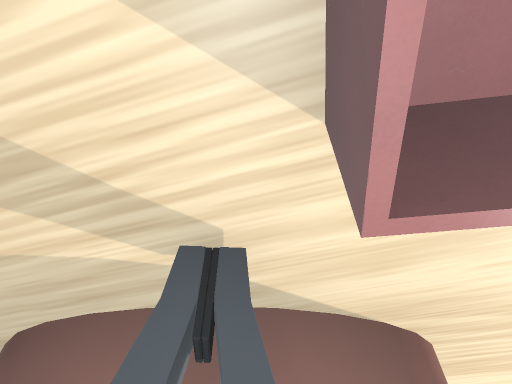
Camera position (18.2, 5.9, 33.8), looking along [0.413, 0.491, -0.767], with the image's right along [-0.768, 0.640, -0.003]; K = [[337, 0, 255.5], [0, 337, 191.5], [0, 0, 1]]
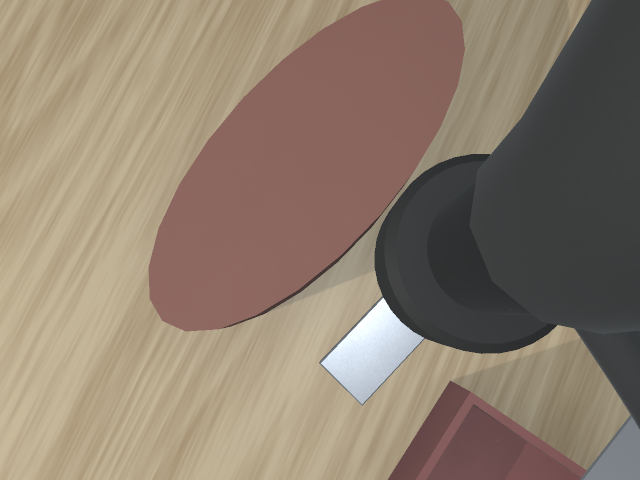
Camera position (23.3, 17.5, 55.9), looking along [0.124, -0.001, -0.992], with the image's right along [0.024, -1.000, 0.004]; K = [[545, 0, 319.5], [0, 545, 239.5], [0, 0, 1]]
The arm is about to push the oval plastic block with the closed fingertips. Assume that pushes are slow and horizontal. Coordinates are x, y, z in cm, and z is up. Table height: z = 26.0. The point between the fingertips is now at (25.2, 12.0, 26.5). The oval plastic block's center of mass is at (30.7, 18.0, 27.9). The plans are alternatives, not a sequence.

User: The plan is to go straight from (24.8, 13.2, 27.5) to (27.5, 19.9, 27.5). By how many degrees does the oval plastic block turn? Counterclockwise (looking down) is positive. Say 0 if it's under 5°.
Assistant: -23

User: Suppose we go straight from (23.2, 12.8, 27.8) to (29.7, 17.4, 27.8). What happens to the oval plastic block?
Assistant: It slides along with almost no turn.

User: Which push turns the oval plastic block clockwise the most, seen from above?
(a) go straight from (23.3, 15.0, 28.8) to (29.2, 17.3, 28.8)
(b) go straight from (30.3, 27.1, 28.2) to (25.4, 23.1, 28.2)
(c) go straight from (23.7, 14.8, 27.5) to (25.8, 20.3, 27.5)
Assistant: (c)

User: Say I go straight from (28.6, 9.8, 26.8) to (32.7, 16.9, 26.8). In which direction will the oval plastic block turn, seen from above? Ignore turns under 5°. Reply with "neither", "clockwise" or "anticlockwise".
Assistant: anticlockwise

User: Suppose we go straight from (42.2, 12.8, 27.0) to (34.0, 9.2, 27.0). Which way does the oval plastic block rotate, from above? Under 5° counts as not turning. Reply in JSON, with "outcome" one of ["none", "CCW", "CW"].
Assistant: {"outcome": "CW"}

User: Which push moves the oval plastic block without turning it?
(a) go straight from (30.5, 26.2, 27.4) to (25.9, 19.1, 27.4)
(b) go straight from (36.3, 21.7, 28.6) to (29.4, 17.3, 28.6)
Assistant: (b)

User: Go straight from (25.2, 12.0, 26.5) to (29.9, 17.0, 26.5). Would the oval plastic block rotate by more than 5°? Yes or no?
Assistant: No

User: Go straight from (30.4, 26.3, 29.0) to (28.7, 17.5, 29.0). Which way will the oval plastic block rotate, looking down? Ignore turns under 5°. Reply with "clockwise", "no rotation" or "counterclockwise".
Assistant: counterclockwise
